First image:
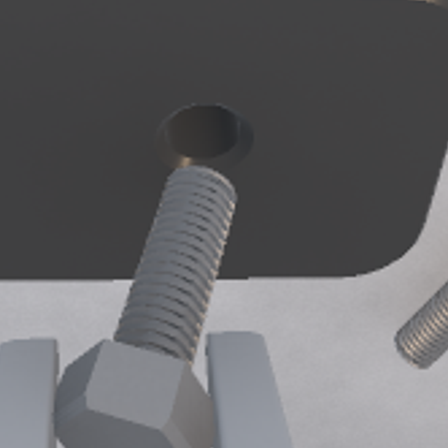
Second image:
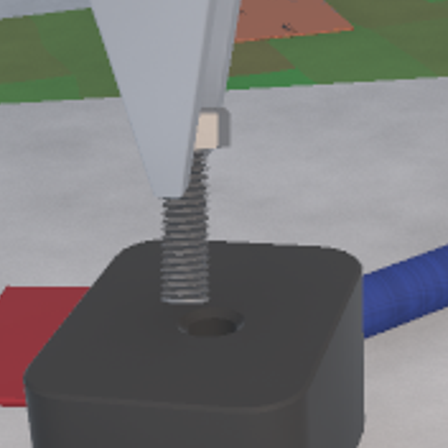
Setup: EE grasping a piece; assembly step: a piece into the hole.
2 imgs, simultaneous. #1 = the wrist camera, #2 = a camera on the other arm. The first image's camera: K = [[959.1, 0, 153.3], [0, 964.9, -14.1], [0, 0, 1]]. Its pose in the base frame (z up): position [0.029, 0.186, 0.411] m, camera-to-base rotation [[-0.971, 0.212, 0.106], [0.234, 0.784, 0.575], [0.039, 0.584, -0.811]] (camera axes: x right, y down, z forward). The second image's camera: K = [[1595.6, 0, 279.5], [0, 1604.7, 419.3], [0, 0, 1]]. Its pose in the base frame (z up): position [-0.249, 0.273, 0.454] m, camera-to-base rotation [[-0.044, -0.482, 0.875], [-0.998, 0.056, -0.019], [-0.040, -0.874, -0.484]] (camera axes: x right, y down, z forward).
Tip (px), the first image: [201, 190]
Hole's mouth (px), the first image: [203, 140]
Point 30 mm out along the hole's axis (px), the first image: [225, 333]
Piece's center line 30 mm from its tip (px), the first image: [141, 387]
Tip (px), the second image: [185, 300]
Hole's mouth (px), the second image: [211, 322]
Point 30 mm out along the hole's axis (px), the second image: [201, 179]
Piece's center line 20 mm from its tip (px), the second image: [185, 199]
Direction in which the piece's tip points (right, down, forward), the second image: [-0.01, 0.98, 0.20]
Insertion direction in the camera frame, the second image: [0.04, 0.87, 0.48]
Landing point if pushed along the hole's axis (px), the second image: [186, 319]
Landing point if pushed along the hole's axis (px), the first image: [199, 167]
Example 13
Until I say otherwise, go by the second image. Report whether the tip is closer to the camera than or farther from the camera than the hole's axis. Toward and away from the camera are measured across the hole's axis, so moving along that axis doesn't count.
Farther
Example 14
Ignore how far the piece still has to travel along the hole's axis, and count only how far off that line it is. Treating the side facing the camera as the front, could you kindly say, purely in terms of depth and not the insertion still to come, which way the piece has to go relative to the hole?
Toward the front
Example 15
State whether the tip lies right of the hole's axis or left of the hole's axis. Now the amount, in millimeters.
Left, 5 mm
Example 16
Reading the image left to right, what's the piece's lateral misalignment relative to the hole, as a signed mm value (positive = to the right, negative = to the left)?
-5 mm
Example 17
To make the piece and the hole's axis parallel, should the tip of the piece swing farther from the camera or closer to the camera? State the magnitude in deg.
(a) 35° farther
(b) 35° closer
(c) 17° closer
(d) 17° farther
d
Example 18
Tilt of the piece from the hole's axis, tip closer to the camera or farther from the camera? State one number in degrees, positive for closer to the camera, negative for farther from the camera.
+17
